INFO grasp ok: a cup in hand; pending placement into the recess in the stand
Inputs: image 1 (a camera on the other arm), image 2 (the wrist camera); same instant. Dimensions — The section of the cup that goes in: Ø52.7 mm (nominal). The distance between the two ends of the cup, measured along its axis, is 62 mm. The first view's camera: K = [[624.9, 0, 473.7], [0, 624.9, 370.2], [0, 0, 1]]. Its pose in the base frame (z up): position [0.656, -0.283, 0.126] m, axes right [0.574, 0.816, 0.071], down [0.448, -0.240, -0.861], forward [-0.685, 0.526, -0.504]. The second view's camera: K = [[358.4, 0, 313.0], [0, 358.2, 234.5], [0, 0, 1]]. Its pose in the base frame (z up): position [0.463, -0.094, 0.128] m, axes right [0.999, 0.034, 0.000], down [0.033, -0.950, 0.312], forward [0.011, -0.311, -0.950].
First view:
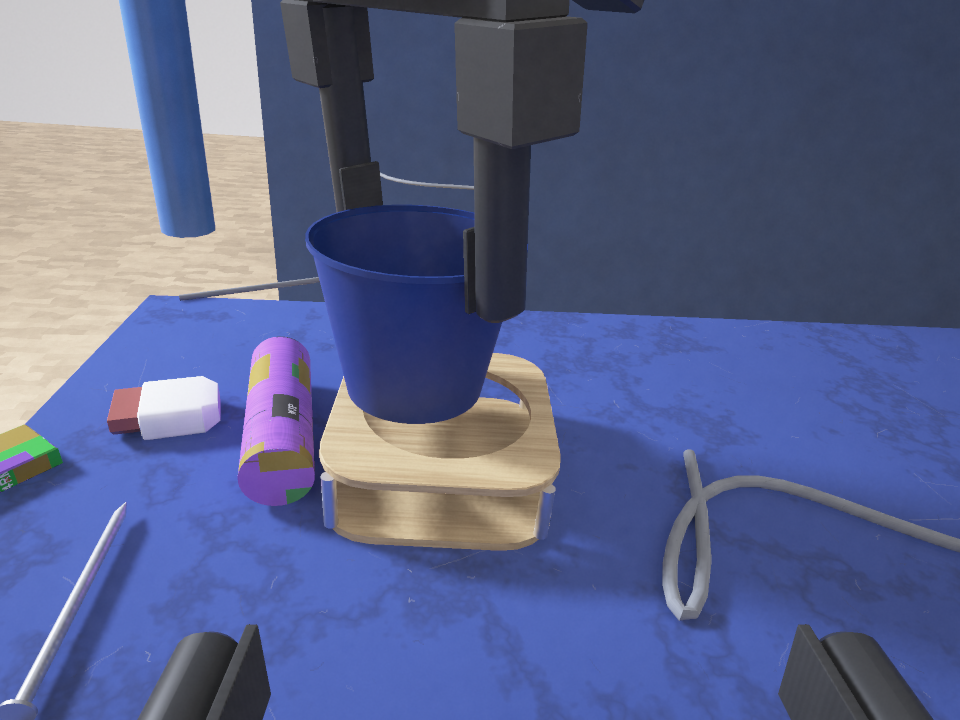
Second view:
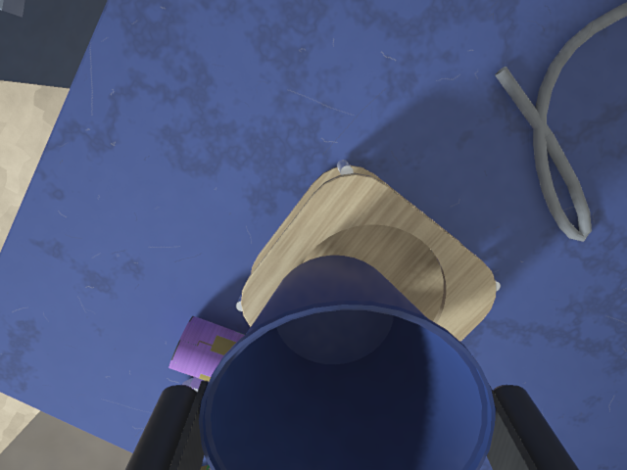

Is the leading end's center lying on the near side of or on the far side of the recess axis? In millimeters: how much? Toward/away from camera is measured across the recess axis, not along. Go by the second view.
2.3 mm to the far side
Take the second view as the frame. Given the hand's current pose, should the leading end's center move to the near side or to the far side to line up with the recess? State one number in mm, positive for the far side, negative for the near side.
-2.3
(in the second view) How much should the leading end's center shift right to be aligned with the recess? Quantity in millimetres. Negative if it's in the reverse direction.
16.1
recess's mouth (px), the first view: (447, 406)
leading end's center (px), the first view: (414, 385)
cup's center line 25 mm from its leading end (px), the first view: (416, 329)
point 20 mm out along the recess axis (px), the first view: (450, 361)
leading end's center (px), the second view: (333, 312)
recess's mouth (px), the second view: (369, 297)
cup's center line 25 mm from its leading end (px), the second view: (337, 349)
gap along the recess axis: 2.9 mm
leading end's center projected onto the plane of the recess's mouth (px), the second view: (333, 309)
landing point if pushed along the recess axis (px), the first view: (414, 391)
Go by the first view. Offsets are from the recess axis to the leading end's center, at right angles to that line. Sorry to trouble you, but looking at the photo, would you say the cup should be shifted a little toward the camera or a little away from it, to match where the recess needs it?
toward
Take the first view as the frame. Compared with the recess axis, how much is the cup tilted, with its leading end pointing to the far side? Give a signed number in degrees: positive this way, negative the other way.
0
